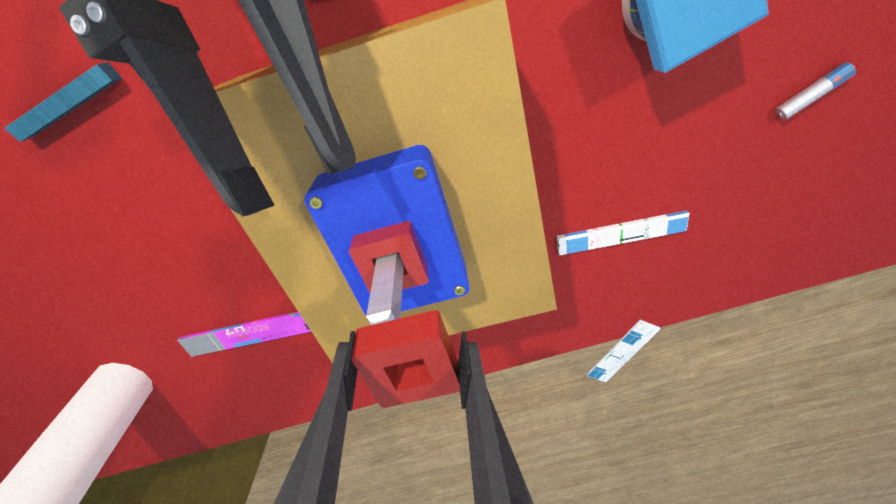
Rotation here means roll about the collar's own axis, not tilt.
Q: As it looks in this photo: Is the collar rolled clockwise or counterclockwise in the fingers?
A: Counterclockwise
